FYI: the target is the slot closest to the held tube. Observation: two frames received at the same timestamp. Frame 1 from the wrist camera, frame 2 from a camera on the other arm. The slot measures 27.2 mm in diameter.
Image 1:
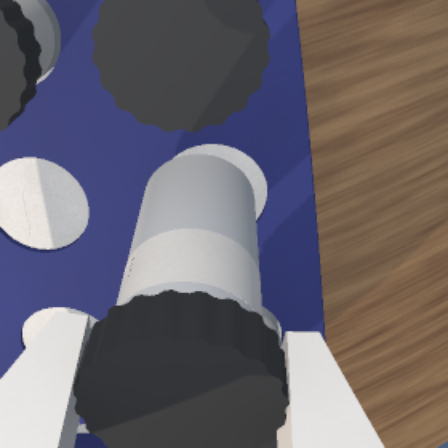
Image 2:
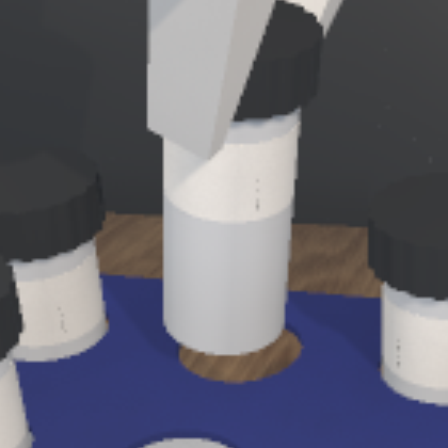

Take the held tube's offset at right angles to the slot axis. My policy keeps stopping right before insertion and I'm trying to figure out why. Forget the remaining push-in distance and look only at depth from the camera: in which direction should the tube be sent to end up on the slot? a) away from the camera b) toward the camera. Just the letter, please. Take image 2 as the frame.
a
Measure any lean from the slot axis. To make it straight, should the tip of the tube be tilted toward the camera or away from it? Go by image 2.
The tip should be tilted 4° toward the camera.
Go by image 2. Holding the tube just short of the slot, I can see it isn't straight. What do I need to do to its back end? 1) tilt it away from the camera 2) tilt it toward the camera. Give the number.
1
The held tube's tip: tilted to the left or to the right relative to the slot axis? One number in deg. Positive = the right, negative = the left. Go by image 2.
-6
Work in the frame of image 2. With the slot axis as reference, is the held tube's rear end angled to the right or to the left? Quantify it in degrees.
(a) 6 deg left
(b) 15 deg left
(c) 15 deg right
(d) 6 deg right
d
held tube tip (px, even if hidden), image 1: (199, 199)
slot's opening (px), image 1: (212, 195)
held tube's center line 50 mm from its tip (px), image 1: (186, 342)
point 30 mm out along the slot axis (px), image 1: (210, 251)
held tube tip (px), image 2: (223, 322)
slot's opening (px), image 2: (239, 346)
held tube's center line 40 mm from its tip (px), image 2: (230, 153)
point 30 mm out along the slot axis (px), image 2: (230, 223)
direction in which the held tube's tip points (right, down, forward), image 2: [-0.05, 0.77, 0.64]
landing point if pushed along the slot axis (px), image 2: (226, 351)
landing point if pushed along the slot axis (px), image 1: (200, 188)
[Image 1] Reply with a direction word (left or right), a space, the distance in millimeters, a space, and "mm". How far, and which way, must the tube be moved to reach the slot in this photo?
right 2.9 mm
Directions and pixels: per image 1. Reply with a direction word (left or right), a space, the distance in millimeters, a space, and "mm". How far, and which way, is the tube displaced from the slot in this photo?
left 2.9 mm
